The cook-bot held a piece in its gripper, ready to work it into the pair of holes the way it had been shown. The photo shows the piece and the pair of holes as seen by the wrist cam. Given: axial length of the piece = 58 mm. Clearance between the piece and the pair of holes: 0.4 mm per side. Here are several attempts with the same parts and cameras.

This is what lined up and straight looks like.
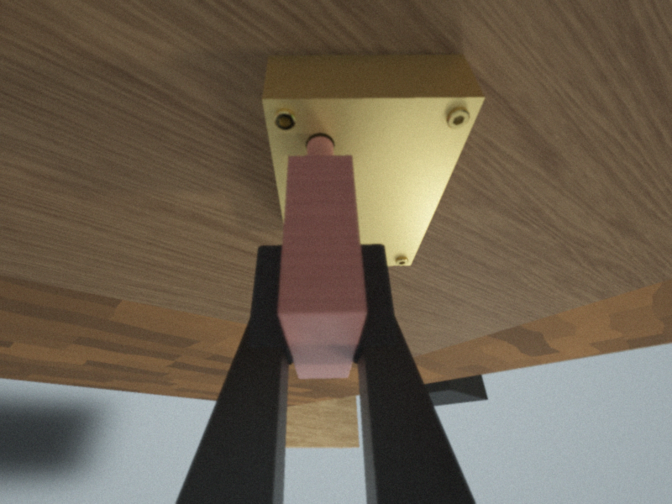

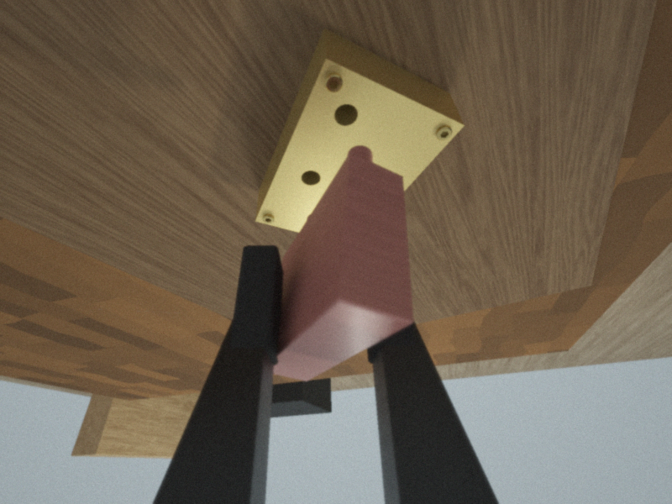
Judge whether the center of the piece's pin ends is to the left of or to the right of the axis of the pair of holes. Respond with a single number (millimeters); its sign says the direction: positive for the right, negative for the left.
3
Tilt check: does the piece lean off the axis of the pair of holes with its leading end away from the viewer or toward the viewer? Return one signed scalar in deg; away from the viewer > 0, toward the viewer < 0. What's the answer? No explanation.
3
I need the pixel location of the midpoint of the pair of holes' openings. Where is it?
(326, 149)
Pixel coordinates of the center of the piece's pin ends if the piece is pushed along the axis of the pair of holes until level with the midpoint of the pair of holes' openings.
(332, 140)

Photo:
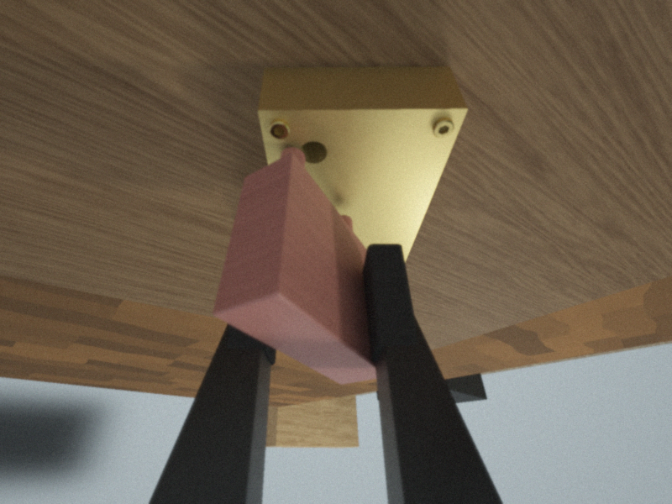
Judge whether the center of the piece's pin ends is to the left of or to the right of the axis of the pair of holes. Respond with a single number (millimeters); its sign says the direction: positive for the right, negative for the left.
2
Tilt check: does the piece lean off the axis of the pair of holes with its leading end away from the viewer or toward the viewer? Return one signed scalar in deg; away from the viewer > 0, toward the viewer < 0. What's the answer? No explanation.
5
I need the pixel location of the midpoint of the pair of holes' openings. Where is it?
(314, 190)
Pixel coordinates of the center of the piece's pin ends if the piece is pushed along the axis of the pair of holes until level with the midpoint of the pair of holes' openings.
(319, 186)

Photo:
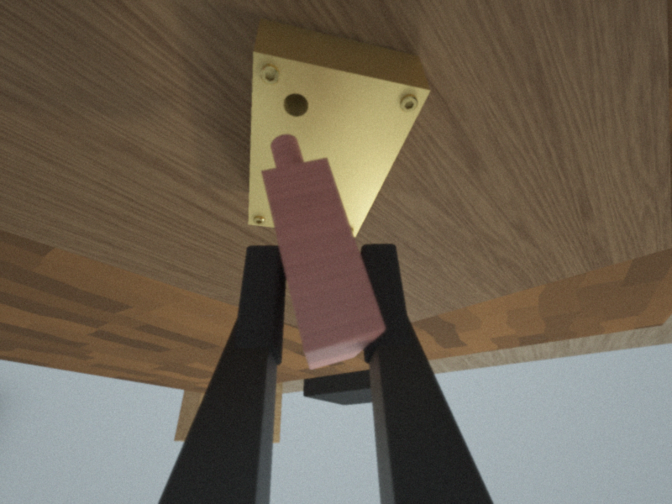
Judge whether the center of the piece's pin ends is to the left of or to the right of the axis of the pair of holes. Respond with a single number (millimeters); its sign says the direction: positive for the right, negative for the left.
0
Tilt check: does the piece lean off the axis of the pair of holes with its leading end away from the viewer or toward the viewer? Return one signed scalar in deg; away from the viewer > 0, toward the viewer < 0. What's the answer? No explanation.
-7
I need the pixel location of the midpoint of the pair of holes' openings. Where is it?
(289, 144)
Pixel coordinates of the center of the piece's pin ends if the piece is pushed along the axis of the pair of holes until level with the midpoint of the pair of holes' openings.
(291, 127)

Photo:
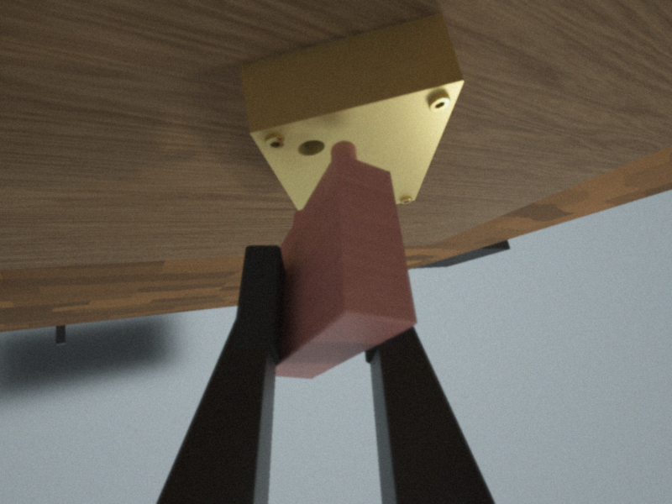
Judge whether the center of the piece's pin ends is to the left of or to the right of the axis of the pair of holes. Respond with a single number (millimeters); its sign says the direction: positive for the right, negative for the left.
0
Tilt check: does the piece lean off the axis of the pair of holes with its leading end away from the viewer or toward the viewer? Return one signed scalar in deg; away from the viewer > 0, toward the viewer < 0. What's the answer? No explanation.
21
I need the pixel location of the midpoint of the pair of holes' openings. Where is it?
(318, 171)
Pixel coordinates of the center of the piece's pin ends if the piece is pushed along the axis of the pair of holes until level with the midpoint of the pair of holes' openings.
(316, 163)

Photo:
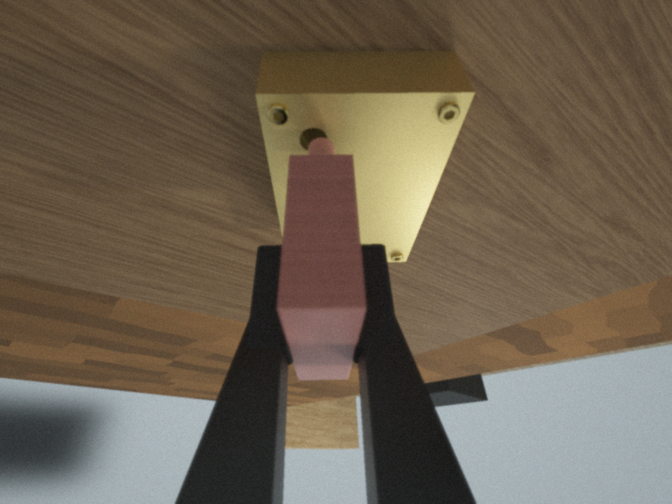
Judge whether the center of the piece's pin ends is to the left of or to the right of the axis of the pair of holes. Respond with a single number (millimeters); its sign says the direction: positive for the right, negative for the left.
2
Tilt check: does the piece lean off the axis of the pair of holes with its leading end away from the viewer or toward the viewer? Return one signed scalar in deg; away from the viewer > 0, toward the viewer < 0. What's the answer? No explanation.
1
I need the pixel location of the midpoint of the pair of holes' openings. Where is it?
(314, 180)
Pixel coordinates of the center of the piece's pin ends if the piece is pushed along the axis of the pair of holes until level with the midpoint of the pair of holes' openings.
(321, 181)
